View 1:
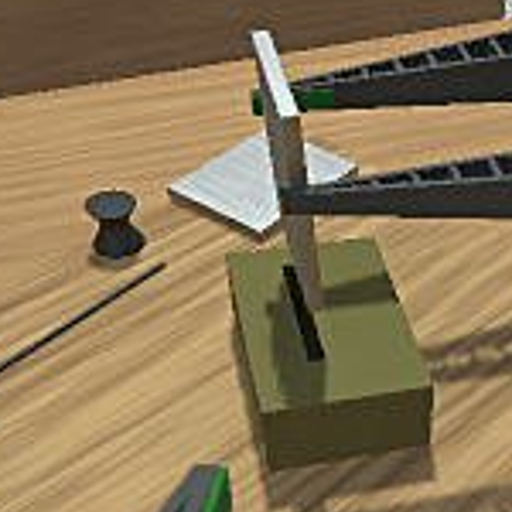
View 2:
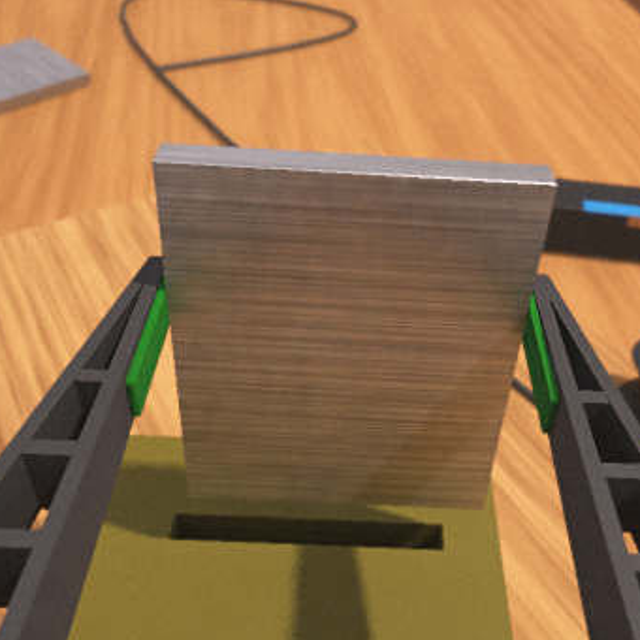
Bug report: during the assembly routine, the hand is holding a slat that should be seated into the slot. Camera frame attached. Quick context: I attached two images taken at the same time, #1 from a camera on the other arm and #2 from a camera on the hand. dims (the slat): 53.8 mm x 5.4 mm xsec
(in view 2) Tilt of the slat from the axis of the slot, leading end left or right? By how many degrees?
Left, 1 degree
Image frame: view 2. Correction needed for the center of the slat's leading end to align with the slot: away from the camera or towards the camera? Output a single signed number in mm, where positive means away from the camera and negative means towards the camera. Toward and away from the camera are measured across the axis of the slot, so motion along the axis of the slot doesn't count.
+1.7
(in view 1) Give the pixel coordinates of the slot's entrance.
(302, 310)
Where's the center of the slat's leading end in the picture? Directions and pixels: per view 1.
(301, 263)
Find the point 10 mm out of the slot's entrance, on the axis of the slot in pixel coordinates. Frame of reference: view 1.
(301, 287)
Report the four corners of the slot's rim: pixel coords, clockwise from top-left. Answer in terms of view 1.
(281, 265), (297, 263), (326, 359), (309, 361)
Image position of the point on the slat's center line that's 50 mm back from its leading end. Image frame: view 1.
(282, 130)
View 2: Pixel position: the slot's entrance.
(307, 531)
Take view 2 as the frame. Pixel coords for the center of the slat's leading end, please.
(337, 491)
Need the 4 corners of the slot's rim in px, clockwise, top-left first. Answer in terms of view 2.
(174, 513), (441, 523), (443, 549), (168, 539)
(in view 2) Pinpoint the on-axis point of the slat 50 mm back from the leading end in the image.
(349, 274)
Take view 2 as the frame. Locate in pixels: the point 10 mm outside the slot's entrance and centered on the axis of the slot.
(308, 501)
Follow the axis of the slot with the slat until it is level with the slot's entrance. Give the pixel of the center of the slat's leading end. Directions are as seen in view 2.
(334, 539)
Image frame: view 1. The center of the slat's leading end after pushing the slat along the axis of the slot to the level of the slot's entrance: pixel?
(304, 300)
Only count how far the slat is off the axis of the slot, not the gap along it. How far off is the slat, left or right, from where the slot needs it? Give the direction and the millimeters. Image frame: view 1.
0.7 mm right
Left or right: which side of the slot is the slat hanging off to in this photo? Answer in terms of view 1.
right
